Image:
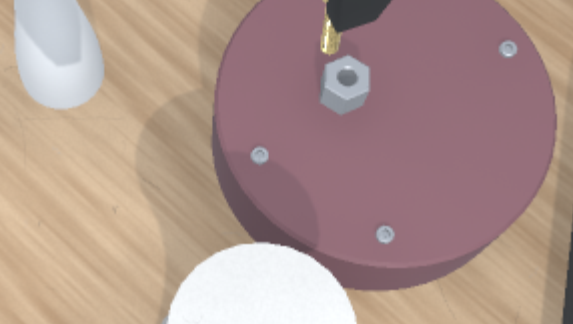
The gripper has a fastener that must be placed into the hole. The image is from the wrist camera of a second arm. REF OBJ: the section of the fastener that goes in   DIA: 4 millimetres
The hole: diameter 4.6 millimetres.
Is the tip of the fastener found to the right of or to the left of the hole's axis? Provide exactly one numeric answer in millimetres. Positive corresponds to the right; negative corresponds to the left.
-6.0
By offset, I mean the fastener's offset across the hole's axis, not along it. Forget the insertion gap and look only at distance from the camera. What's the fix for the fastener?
Move it away from the camera.
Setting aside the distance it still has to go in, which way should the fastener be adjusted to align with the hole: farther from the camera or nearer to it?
Farther
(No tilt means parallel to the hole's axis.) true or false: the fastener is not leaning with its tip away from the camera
true
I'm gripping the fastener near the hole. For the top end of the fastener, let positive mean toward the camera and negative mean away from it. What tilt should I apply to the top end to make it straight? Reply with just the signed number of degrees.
7.6
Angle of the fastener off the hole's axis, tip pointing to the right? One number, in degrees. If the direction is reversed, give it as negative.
5.6
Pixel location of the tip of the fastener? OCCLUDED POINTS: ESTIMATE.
[329, 47]
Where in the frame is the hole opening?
[347, 76]
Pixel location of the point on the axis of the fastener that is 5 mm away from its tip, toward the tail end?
[332, 32]
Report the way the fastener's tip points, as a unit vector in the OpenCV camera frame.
[0.05, 0.43, 0.90]
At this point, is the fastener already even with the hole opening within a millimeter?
no
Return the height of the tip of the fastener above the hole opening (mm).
19.0 mm
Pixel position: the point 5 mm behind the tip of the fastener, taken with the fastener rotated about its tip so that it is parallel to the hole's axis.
[333, 35]
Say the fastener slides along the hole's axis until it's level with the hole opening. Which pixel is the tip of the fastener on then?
[316, 89]
